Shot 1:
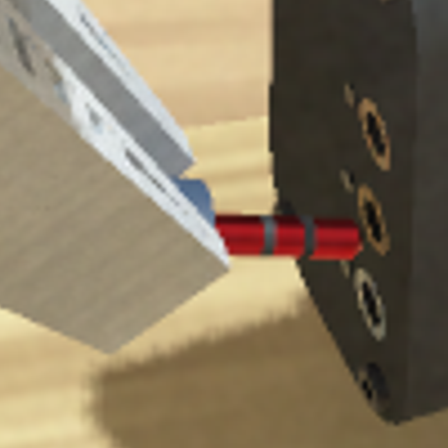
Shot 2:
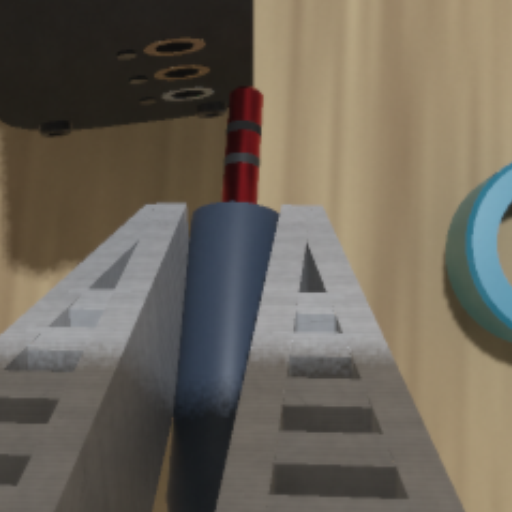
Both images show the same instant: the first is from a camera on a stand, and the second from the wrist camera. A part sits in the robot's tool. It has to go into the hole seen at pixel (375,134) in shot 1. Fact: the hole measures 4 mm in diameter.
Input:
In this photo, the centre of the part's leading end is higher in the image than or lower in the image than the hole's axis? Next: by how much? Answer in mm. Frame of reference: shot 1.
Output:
7.8 mm lower
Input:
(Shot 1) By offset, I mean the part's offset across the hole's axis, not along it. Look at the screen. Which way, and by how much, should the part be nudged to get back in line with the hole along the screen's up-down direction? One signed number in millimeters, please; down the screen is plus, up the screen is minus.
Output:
-7.8 mm
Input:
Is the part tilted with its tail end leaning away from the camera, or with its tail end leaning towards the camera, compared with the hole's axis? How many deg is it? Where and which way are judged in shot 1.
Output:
7° towards
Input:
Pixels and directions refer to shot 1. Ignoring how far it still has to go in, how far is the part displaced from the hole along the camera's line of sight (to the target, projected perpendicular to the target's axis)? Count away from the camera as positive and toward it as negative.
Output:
-0.8 mm
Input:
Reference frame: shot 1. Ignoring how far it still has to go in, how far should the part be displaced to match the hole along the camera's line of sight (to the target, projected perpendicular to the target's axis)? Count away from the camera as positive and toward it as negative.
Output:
+0.8 mm
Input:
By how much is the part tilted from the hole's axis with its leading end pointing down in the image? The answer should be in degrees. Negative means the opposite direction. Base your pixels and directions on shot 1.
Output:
18
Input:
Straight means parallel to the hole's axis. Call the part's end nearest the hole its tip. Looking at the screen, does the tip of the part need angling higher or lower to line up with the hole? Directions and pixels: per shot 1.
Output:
Higher
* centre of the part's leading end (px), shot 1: (356, 239)
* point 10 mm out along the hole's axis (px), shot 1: (263, 167)
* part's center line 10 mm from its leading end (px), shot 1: (242, 235)
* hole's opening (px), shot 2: (174, 46)
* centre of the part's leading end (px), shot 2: (246, 91)
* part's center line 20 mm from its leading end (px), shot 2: (234, 280)
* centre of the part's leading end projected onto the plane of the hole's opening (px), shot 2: (241, 49)
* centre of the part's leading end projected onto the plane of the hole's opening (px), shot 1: (406, 224)
